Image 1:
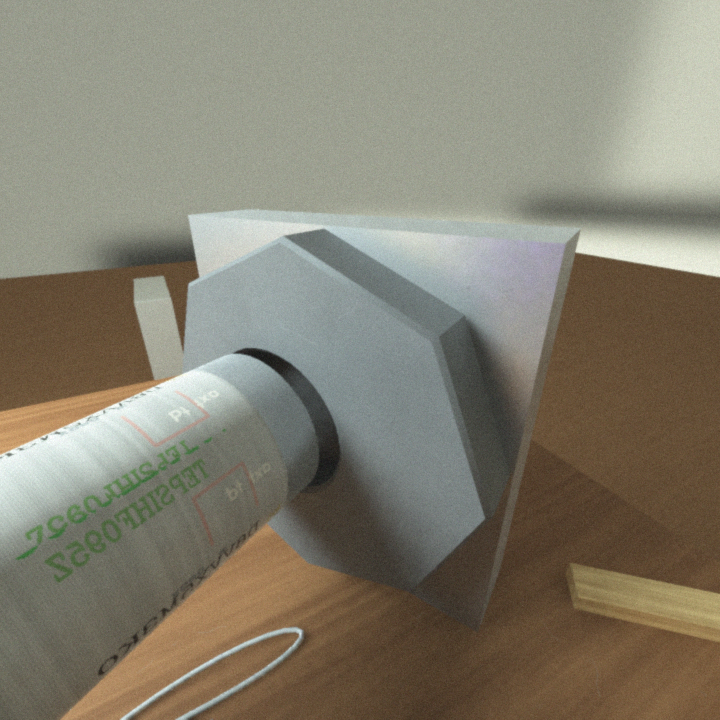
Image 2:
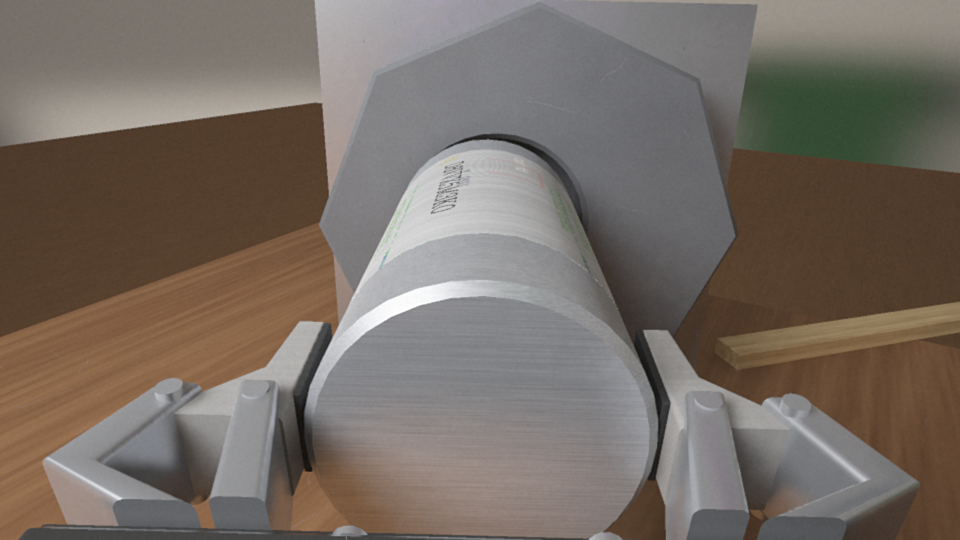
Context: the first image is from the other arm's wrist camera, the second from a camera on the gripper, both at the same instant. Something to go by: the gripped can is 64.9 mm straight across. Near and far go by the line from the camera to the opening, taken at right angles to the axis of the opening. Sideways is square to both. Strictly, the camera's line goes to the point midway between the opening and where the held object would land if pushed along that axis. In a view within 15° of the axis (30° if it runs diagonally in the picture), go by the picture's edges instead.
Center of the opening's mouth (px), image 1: [274, 424]
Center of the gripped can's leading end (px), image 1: [262, 422]
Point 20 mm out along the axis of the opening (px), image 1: [238, 449]
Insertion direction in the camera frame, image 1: [0.55, -0.37, 0.75]
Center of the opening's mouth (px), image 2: [495, 226]
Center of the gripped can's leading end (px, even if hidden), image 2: [486, 225]
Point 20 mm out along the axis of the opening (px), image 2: [495, 244]
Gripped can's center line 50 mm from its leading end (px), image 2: [484, 277]
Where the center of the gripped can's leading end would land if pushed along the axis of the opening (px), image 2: [486, 222]
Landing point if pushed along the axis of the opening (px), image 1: [267, 418]
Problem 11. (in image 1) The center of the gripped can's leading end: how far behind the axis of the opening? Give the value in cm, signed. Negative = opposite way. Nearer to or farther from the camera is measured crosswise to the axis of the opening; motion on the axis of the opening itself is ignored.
+0.2
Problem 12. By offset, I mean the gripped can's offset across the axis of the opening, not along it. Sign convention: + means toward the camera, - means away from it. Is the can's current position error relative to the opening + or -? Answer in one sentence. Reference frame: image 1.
The error is -.
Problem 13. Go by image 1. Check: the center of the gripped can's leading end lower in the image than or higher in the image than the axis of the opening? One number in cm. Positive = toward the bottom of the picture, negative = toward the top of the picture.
-0.3
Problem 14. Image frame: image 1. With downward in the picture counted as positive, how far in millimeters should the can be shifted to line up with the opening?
+3 mm
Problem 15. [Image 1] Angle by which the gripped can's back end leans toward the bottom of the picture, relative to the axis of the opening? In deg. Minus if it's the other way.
0
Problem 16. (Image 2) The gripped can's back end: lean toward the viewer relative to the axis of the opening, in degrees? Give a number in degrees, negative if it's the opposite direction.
0
